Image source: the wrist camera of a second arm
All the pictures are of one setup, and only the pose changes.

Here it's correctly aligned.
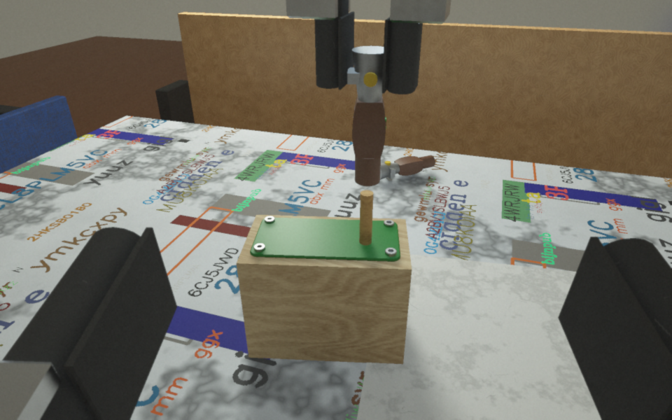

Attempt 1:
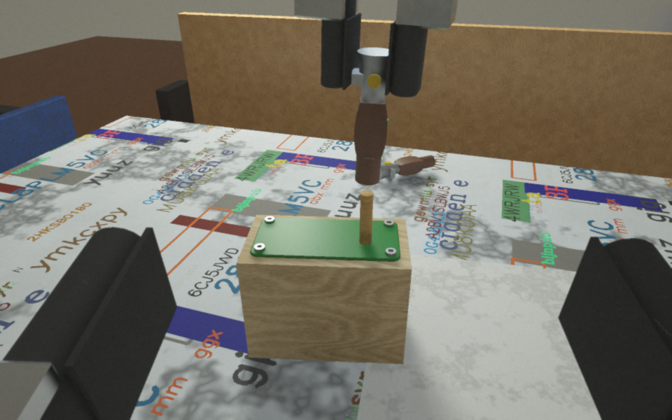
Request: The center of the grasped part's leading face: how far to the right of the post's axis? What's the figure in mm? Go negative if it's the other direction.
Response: -0.1
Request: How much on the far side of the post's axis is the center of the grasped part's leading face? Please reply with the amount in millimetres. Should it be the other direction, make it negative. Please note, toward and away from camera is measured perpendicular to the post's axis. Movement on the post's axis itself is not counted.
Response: 4.0
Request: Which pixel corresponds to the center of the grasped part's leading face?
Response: (367, 180)
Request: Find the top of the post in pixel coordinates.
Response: (366, 193)

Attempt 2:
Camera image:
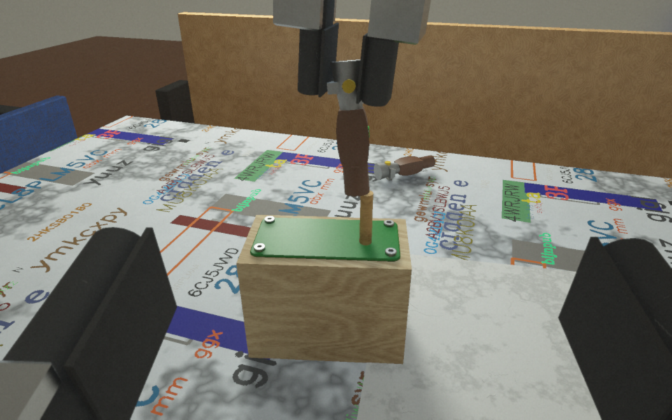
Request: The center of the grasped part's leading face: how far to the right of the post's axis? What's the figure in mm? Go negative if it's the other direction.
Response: -5.3
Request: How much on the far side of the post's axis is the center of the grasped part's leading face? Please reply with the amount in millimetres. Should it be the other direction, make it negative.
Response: -3.2
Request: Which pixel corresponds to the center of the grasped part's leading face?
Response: (357, 193)
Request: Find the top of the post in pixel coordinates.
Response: (366, 193)

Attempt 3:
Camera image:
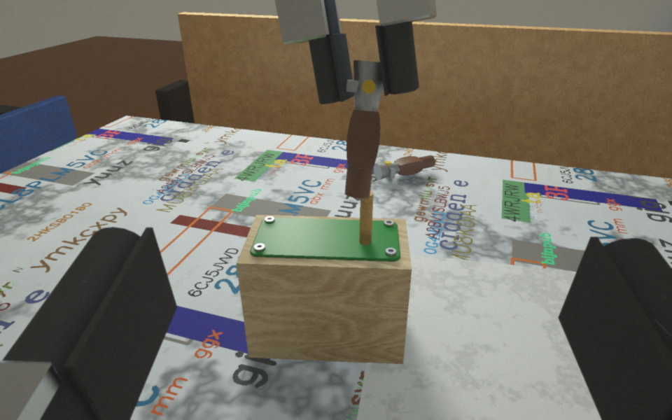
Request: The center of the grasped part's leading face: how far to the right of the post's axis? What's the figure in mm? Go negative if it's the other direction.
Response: -5.3
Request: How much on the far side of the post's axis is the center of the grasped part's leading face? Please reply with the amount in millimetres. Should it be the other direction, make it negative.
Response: -6.0
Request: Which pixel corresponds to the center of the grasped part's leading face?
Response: (357, 195)
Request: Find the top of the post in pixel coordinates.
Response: (366, 193)
